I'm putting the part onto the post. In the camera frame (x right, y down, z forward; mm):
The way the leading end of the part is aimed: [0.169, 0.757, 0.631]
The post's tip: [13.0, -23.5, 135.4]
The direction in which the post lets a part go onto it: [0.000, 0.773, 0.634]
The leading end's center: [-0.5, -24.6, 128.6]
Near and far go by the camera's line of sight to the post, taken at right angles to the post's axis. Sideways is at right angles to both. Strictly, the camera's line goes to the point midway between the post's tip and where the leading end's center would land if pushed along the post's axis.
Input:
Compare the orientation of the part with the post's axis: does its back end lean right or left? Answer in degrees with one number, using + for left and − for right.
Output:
10
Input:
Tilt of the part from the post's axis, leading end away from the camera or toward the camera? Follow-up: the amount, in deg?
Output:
1° away
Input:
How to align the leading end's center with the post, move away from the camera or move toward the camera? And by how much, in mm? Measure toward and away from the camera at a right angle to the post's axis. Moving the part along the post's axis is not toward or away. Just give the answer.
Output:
5.3 mm away
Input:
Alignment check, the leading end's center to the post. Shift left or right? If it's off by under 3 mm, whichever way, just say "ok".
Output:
Right
